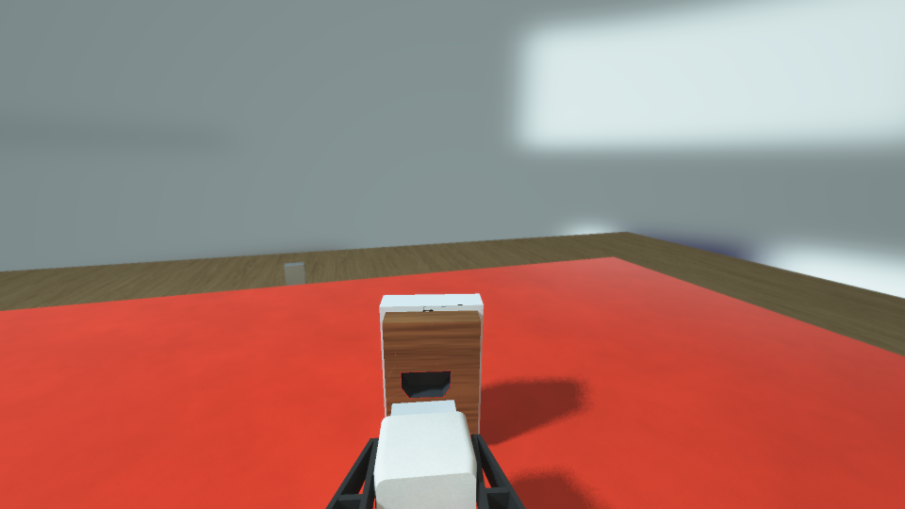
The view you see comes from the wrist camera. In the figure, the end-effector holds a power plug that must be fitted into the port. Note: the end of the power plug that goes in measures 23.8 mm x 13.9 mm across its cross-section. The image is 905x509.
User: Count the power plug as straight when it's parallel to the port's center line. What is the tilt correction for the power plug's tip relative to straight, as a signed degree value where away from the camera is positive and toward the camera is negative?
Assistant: -7°
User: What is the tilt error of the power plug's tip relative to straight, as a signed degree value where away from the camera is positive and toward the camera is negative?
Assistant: +7°
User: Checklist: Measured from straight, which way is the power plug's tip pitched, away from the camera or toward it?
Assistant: The tip is pitched 7° away from the camera.
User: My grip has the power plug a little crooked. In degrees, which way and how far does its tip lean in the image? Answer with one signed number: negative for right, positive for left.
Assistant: 2°
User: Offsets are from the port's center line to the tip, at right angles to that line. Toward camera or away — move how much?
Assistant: 12.0 mm away from the camera.
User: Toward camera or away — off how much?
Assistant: 12.0 mm toward the camera.
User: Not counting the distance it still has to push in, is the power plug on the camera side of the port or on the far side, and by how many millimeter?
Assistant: On the camera side, 12.0 mm.
